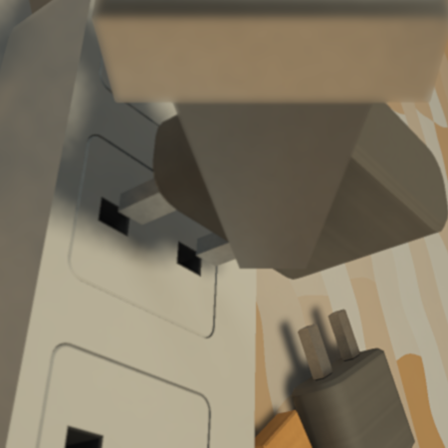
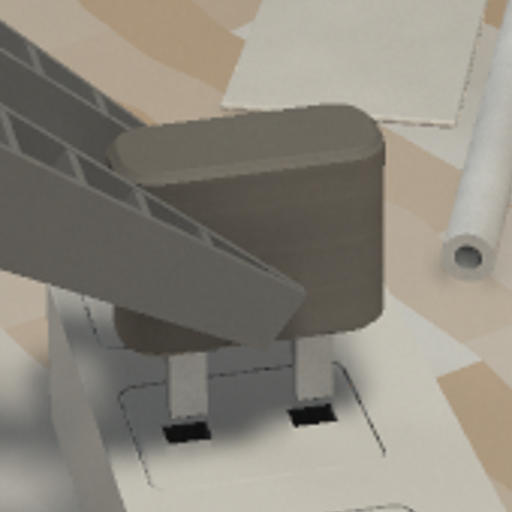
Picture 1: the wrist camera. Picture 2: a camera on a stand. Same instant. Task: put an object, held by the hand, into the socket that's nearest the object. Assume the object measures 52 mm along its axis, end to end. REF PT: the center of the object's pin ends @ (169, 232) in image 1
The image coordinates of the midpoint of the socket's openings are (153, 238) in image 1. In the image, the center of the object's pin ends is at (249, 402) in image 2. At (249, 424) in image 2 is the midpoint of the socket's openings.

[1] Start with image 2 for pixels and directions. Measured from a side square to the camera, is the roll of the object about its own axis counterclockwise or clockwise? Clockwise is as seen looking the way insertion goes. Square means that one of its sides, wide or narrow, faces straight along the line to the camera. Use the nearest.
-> counterclockwise

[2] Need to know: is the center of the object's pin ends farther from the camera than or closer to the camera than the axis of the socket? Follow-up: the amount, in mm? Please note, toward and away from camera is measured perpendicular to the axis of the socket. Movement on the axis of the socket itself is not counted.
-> 0.0 mm

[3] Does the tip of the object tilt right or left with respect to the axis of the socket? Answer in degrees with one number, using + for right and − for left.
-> 0

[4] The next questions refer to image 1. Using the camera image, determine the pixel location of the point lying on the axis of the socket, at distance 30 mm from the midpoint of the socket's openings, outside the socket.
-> (269, 191)

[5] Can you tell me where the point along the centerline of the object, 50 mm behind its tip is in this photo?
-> (383, 144)

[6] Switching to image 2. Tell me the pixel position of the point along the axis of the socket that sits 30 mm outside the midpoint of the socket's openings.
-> (248, 273)

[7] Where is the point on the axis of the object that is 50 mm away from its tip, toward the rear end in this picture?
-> (245, 145)

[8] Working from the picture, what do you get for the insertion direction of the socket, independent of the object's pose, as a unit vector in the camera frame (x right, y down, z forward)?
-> [0.01, 0.90, 0.43]

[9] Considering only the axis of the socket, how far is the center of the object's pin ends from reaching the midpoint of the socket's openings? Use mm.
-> 4.3 mm

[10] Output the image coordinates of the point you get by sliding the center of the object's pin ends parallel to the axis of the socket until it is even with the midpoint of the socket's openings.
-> (250, 424)

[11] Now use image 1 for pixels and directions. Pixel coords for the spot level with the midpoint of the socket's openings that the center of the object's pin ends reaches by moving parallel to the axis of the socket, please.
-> (154, 239)
